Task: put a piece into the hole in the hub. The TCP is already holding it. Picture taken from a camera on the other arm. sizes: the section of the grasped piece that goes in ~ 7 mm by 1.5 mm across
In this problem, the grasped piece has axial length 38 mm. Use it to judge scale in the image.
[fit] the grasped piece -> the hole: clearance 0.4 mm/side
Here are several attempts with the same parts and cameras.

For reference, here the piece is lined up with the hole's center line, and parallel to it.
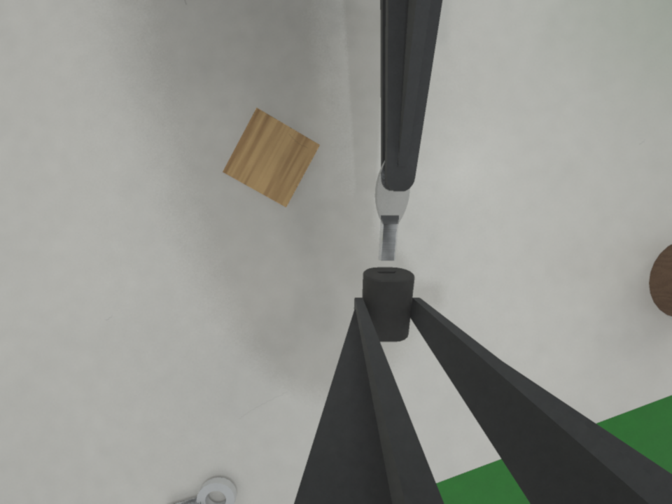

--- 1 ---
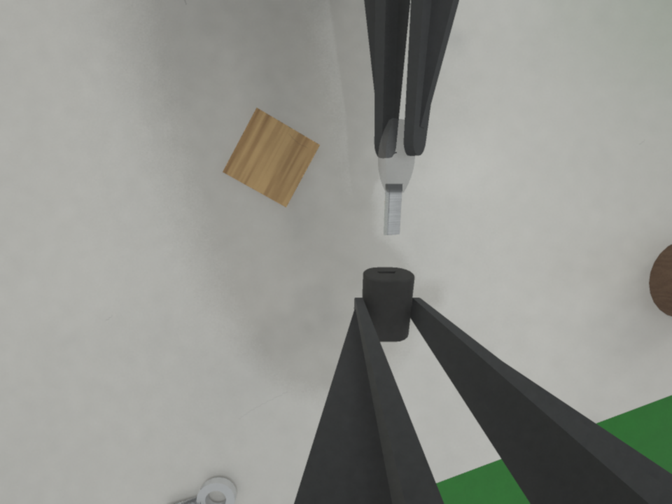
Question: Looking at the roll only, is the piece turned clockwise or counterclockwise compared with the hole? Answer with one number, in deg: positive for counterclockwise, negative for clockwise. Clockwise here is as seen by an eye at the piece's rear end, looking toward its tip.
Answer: 21.7

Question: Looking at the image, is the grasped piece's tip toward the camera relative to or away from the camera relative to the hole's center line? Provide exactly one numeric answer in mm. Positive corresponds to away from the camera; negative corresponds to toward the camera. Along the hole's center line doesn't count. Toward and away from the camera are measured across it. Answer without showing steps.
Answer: -4

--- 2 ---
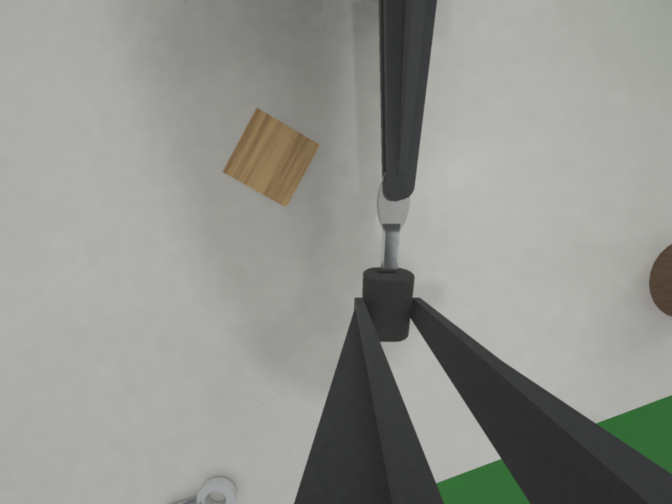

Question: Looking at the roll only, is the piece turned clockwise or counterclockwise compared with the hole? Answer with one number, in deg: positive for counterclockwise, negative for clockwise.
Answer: 0.1

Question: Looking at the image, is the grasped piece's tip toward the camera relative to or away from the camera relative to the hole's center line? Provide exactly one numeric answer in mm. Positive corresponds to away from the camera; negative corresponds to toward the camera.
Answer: -1

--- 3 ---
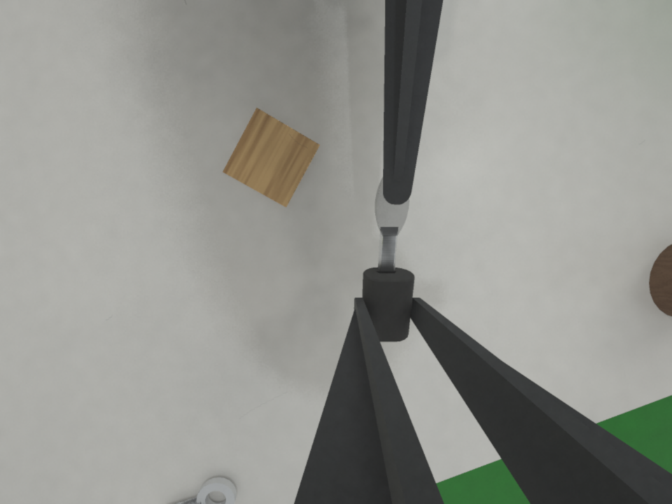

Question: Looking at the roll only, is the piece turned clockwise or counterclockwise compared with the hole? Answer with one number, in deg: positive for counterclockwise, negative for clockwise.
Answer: 0.0

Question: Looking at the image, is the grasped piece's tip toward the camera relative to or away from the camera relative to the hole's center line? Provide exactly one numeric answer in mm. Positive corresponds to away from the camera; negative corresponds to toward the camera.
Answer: 0

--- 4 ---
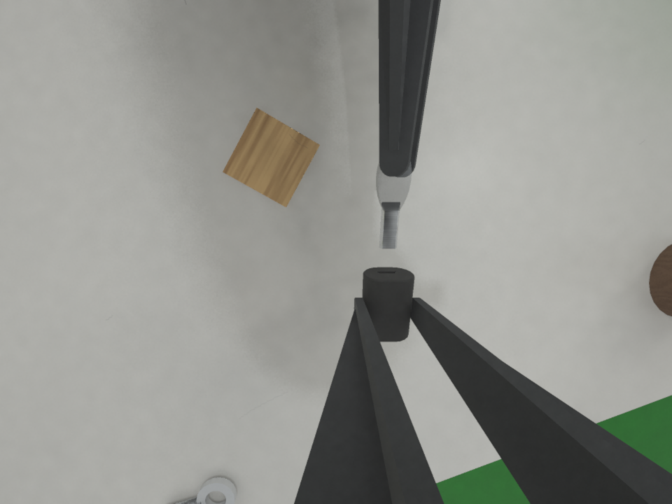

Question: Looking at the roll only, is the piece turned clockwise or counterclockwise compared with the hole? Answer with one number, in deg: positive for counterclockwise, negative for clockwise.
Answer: 0.0

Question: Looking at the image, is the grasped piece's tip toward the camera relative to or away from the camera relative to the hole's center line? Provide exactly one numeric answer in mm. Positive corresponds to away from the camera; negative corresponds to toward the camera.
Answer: 0

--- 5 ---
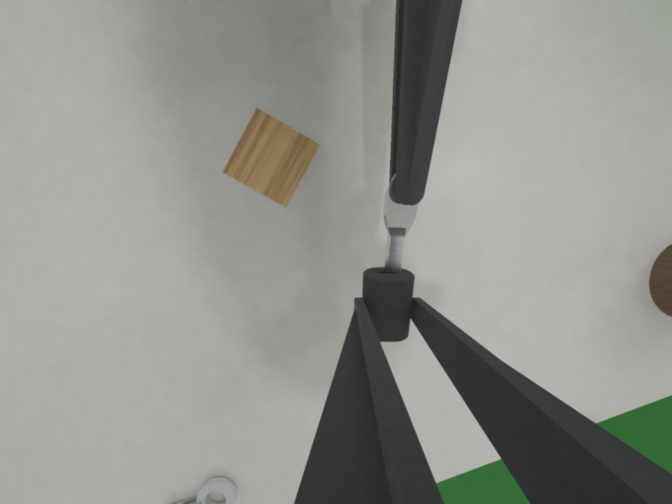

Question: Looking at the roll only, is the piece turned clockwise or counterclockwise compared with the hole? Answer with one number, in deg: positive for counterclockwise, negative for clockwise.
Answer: 3.7

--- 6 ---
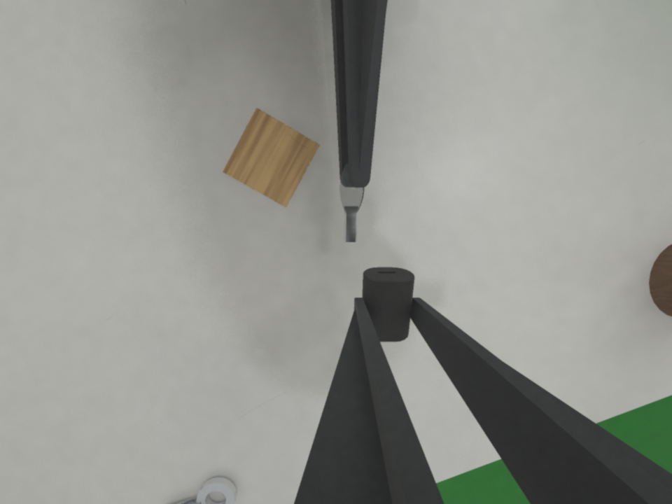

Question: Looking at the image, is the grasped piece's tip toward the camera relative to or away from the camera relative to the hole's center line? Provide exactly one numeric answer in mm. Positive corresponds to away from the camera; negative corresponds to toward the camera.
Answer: 24

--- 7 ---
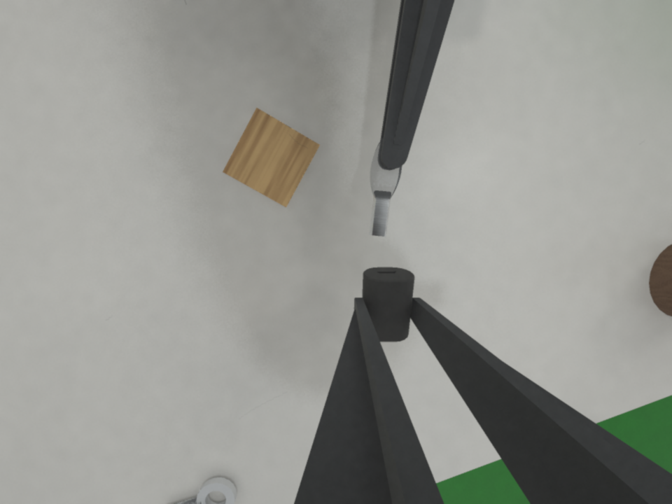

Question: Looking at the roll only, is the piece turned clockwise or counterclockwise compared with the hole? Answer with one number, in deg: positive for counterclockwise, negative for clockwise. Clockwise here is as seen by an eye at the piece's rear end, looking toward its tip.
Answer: -2.5

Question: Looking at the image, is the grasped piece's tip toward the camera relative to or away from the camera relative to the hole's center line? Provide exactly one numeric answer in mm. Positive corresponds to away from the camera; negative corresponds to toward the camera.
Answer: 3
